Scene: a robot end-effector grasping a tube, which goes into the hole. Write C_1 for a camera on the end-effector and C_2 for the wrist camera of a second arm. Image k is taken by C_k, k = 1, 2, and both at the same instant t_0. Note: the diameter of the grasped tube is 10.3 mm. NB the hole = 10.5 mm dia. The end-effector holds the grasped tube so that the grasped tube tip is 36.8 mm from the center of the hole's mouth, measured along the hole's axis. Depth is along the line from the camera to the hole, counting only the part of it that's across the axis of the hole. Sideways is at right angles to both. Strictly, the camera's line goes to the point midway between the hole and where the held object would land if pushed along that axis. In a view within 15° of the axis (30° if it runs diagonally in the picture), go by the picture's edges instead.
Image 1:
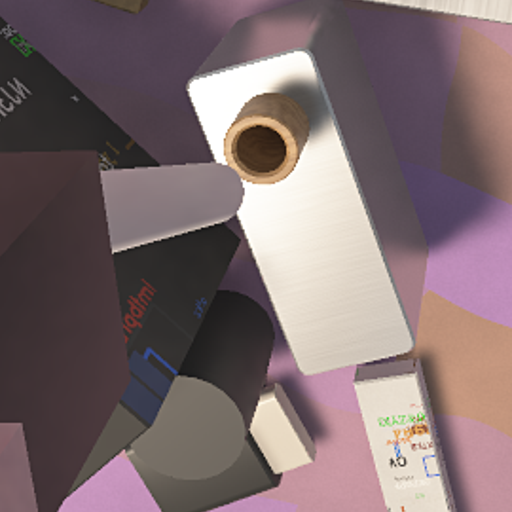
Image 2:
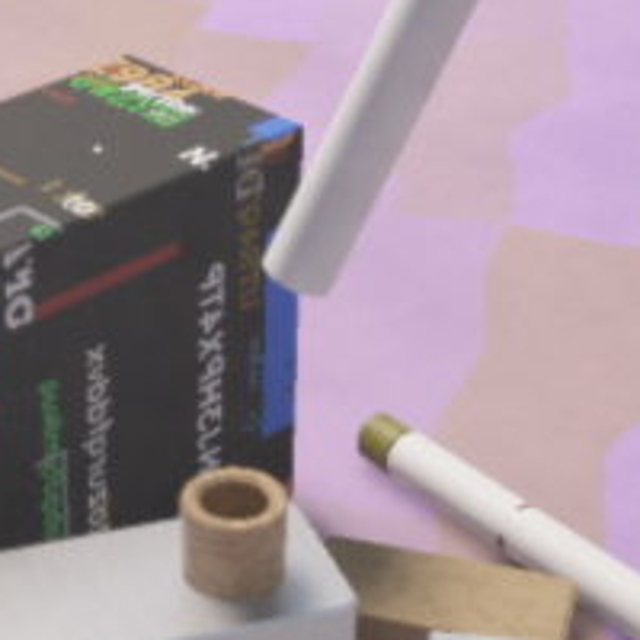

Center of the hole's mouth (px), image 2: (234, 497)
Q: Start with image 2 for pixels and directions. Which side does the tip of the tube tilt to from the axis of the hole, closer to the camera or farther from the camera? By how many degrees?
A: Closer, 2.1 degrees
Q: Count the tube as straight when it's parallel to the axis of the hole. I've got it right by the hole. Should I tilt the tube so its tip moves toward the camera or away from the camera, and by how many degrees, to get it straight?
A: Tip away from the camera, 2.1°
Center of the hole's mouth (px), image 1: (260, 150)
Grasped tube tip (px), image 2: (297, 276)
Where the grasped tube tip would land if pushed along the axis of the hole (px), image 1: (260, 113)
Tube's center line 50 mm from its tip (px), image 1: (110, 211)
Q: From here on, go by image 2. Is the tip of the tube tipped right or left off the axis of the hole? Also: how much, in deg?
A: Left, 22.8 degrees
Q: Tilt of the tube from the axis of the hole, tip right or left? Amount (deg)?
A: Left, 22.8 degrees
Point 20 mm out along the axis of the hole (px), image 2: (236, 379)
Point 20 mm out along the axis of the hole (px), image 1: (237, 193)
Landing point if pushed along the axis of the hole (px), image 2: (290, 498)
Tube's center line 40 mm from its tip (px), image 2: (420, 30)
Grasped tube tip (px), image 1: (214, 192)
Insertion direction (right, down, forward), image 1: [0.05, -0.30, 0.95]
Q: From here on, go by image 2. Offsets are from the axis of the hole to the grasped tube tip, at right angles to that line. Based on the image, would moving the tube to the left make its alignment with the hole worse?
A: No
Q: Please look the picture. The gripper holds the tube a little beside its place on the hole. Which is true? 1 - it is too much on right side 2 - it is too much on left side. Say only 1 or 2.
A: 1
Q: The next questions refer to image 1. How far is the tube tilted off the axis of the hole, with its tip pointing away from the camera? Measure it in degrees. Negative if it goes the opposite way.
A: 20.0
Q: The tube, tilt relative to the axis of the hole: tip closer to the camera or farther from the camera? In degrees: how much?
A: Farther, 20.0 degrees
